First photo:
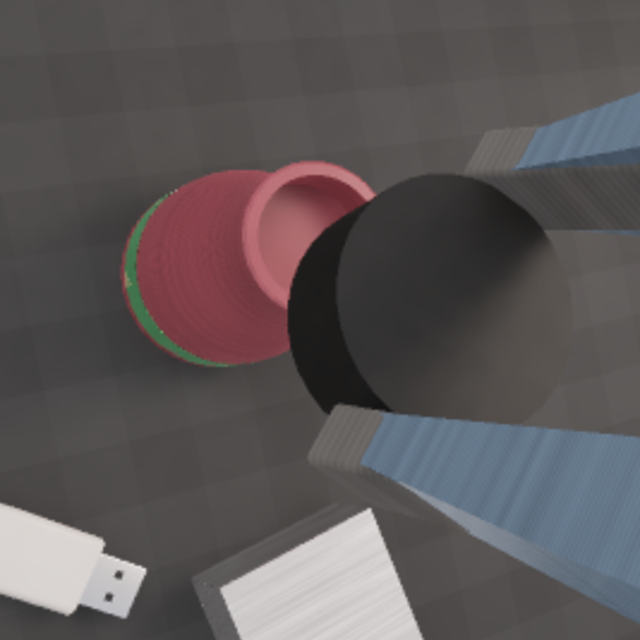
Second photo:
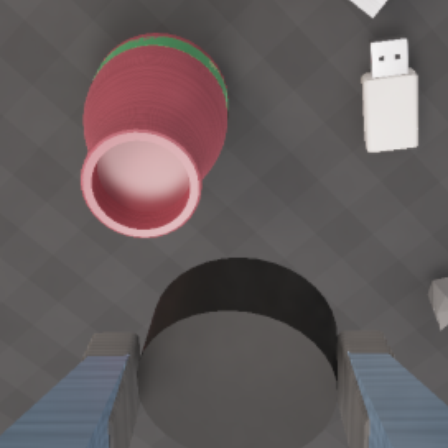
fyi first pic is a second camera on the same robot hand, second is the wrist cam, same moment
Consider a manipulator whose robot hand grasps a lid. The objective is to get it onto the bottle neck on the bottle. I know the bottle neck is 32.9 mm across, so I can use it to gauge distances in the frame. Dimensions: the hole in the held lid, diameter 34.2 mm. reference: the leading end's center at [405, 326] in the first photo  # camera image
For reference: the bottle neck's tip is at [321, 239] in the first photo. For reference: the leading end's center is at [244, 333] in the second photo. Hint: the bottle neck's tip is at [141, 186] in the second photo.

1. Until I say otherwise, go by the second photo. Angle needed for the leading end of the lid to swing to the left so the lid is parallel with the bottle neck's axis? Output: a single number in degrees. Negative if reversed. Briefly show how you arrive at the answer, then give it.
Leading end at [244, 333]
10 mm back along its center line: [239, 365]
If it were straight, that would be at [245, 364]
The difference has a component of 5.0 px to the left
At about 5.2 px/mm, that's 5.0 / 5.2 = 1.0 mm
Its tail end leans asin(1.0 / 10) = 6° that way, so its leading end points to the right
Answer: 6
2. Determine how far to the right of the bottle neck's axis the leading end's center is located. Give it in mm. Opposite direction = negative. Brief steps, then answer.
Leading end at [244, 333], bottle neck at [141, 186]
Gap along the axis ≈ 67.5 mm
Pushed straight on, it lands at [242, 188]
Its miss has a component of 100.6 px to the right
Scale that way ≈ 3.67 px/mm
Offset = 100.6 / 3.67 = 27.4 mm
Answer: 27.4
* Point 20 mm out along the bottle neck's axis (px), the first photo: [362, 225]
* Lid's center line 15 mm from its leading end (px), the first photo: [454, 306]
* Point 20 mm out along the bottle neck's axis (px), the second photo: [133, 221]
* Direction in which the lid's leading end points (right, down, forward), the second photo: [0.09, -0.56, 0.82]
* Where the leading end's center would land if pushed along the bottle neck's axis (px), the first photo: [250, 351]
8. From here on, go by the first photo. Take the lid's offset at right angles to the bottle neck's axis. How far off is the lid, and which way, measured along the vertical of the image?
18.2 mm toward the bottom
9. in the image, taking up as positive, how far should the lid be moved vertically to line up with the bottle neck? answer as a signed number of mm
+18.2 mm
